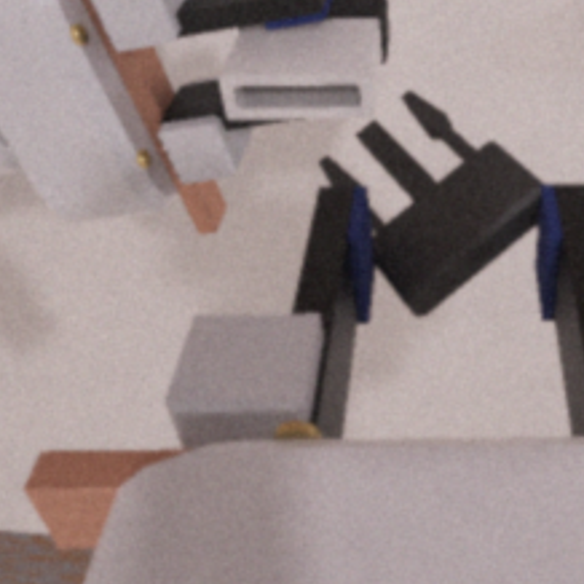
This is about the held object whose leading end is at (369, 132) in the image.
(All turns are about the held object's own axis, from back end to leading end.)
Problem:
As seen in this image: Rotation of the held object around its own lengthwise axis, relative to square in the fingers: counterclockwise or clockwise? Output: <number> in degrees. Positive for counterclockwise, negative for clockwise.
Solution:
26

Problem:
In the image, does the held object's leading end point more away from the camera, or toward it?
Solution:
away

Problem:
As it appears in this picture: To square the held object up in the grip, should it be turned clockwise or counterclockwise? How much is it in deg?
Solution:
clockwise, 26 degrees

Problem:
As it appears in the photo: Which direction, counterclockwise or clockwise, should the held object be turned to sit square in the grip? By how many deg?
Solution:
clockwise, 26 degrees

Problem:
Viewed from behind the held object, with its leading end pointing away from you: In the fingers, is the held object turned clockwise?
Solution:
no
